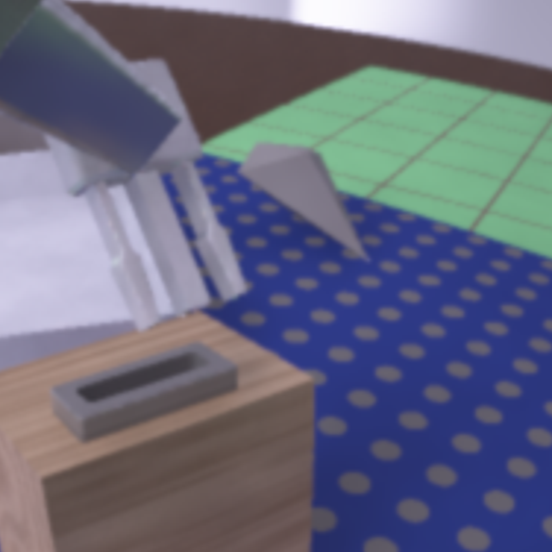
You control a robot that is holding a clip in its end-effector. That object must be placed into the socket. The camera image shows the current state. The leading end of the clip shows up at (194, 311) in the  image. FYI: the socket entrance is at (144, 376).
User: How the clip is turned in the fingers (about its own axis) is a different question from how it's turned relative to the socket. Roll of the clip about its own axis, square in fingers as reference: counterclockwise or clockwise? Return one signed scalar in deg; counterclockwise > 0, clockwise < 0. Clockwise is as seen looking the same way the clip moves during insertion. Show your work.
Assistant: Across its tip, its midline runs from (144, 329) to (240, 294)
Square in the fingers, that would run from (141, 330) to (243, 292)
So it's rolled about 8° counterclockwise
So: 8

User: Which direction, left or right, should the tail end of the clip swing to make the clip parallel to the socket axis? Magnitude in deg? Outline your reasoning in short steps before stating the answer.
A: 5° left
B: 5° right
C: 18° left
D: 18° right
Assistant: Tip at (194, 311)
20 mm back along its center line: (155, 216)
If it were straight, that would be at (188, 211)
The difference has a component of 32.5 px left
At about 5.31 px/mm, that's 32.5 / 5.31 = 6.1 mm
Its tail end leans asin(6.1 / 20) = 18° that way, so its tip points right
So: D

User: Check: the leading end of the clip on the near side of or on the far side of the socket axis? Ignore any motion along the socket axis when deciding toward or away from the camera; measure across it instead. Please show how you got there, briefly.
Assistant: Tip at (194, 311), socket at (144, 376)
Gap along the axis ≈ 10.1 mm
Pushed straight in, it lands at (196, 358)
Its miss has a component of 13.7 px to the far side
Scale that way ≈ 2.33 px/mm
Offset = 13.7 / 2.33 = 5.9 mm
So: far side

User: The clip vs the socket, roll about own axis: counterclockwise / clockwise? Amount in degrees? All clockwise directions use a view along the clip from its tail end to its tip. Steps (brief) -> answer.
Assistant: Across its tip, its midline runs from (144, 329) to (240, 294)
Matched to the socket, that would run from (143, 330) to (242, 293)
So it's rolled about 4° counterclockwise
So: counterclockwise, 4°

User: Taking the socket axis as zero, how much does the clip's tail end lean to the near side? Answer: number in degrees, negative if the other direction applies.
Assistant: -28

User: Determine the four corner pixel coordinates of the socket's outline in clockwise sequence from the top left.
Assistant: (72, 389), (193, 350), (213, 363), (89, 404)

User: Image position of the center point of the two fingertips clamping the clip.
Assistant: (123, 113)

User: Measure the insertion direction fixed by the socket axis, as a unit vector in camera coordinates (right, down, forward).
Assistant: [0.06, 0.89, 0.45]

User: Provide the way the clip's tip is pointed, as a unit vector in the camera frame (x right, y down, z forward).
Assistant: [0.37, 0.93, -0.01]

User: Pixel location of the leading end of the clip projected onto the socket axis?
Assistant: (139, 327)
